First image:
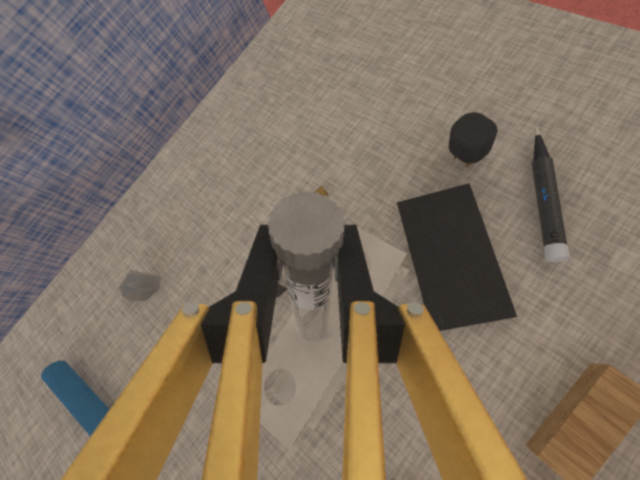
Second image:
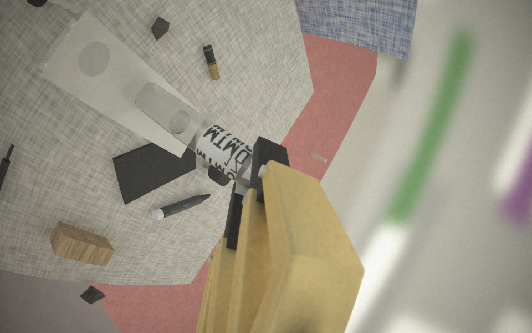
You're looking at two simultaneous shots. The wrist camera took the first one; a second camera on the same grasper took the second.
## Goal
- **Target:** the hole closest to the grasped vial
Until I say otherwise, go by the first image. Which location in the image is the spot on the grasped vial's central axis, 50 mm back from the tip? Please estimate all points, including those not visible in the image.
(310, 295)
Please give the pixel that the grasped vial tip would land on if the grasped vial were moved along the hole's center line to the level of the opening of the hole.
(316, 325)
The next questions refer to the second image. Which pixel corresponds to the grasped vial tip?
(146, 95)
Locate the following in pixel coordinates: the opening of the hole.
(142, 95)
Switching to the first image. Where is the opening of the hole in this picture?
(317, 324)
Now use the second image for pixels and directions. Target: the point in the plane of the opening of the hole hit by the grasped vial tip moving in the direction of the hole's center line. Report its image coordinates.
(141, 93)
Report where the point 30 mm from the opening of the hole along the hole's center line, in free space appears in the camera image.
(162, 104)
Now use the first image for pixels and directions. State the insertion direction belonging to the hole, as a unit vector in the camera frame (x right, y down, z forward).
[0.27, 0.29, 0.92]
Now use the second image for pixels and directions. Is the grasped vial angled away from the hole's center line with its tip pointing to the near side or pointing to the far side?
Near side
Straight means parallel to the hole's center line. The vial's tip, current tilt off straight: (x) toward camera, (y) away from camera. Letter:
x
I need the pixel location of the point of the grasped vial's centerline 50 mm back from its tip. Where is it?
(196, 131)
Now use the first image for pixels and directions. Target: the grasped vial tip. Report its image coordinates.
(312, 325)
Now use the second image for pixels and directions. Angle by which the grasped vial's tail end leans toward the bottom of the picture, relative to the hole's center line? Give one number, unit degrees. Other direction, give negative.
+8
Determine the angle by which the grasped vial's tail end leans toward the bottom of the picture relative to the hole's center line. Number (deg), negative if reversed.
+8
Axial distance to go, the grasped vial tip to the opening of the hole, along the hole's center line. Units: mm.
8.3 mm
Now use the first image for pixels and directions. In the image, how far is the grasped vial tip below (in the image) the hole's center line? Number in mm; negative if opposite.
+0.9
